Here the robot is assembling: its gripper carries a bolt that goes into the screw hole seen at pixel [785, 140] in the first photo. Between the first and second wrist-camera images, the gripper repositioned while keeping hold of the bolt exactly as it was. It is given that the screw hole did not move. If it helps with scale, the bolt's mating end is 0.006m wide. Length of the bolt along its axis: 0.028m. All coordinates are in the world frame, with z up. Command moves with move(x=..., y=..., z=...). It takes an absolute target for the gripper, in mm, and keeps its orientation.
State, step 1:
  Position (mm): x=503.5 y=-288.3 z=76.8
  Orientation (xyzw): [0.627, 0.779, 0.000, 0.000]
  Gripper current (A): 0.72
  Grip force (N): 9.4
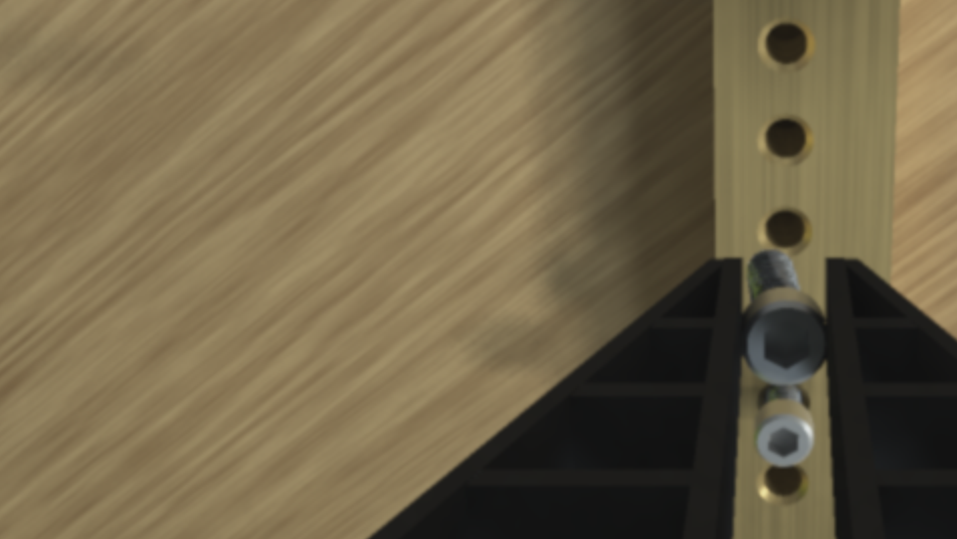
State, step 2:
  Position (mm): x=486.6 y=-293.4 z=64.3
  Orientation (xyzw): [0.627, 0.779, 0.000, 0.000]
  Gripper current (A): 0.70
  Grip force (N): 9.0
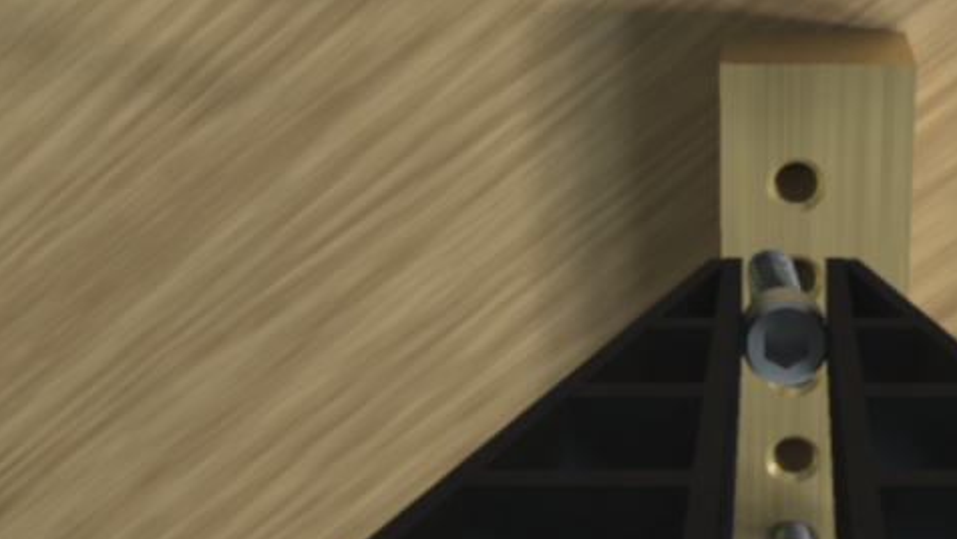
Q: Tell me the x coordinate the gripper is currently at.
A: 486.6 mm
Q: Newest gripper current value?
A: 0.70 A
